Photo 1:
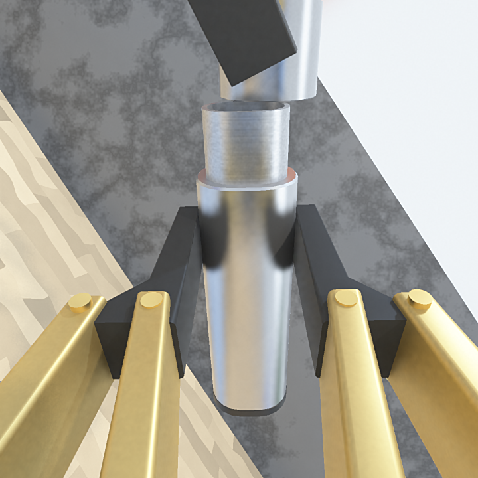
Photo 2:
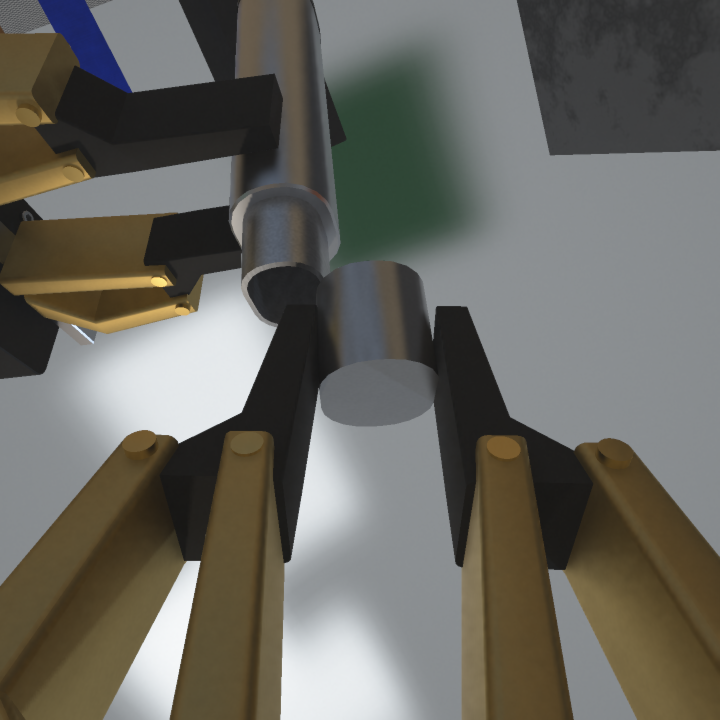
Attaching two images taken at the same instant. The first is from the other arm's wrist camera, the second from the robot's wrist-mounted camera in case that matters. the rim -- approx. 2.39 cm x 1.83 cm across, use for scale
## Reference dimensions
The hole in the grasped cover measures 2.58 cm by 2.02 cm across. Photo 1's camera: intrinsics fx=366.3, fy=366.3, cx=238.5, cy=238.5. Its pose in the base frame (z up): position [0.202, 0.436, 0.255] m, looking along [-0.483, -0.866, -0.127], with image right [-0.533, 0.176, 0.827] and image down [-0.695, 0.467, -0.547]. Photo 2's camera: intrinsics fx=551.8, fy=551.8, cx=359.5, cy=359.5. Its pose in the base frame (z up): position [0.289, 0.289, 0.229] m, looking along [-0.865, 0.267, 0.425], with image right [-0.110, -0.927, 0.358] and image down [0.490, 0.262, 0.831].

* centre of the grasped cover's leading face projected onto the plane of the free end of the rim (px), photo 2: (369, 301)
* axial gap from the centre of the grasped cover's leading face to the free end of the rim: 0.4 mm
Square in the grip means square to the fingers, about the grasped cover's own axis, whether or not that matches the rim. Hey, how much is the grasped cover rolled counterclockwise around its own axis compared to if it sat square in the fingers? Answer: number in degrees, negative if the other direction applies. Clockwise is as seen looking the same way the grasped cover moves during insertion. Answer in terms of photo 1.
-1
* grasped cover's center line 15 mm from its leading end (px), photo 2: (375, 358)
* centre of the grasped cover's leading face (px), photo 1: (267, 95)
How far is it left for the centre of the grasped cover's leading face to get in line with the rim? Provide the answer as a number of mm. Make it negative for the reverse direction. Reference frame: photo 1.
+6.3
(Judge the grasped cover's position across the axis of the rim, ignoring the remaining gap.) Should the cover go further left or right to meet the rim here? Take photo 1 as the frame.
left
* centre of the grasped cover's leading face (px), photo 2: (369, 303)
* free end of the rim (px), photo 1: (245, 105)
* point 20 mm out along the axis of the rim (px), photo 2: (291, 375)
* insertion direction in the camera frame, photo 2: [-0.09, -0.85, 0.52]
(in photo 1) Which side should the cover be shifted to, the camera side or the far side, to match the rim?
The camera side, 17.3 mm.
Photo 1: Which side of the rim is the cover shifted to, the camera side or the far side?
The far side, 17.3 mm.
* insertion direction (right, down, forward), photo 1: [0.02, 0.88, 0.48]
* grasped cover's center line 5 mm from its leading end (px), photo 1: (267, 77)
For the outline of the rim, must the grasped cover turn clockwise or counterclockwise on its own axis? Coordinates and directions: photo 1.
counterclockwise
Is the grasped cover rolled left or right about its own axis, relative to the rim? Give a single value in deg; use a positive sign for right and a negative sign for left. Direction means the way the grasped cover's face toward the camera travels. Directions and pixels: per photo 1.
-11
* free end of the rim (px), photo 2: (288, 297)
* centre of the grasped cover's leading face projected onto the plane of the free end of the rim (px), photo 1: (267, 96)
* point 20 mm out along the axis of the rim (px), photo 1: (244, 20)
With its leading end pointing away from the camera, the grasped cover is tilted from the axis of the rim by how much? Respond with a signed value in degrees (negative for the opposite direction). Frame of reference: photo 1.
+1
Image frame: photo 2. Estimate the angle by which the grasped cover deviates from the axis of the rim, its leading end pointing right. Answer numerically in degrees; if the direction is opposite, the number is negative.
+1
